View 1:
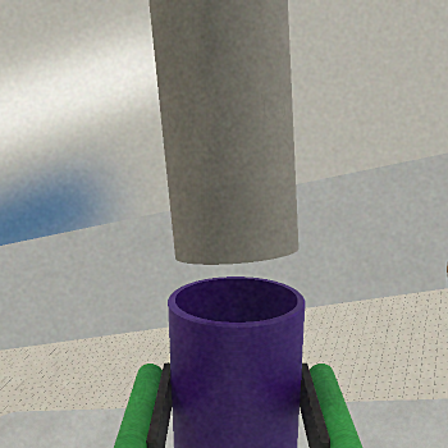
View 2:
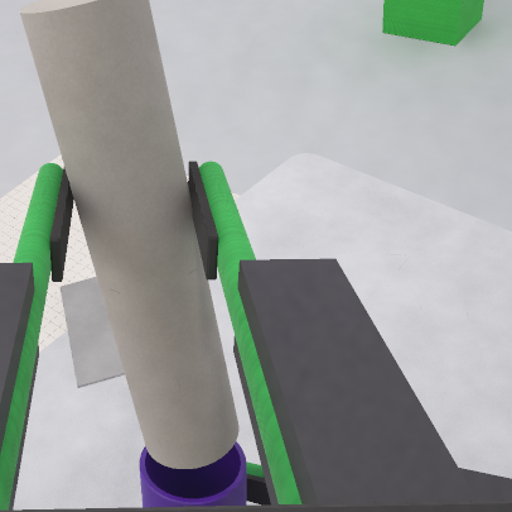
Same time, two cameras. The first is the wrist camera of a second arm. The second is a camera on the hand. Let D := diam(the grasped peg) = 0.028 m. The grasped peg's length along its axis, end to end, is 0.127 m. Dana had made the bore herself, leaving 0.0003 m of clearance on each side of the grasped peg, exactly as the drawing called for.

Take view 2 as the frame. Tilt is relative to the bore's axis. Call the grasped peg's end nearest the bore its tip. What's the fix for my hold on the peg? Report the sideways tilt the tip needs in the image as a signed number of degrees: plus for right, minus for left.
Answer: -9°

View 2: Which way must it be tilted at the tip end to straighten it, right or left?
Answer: left

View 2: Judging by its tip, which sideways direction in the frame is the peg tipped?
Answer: Right
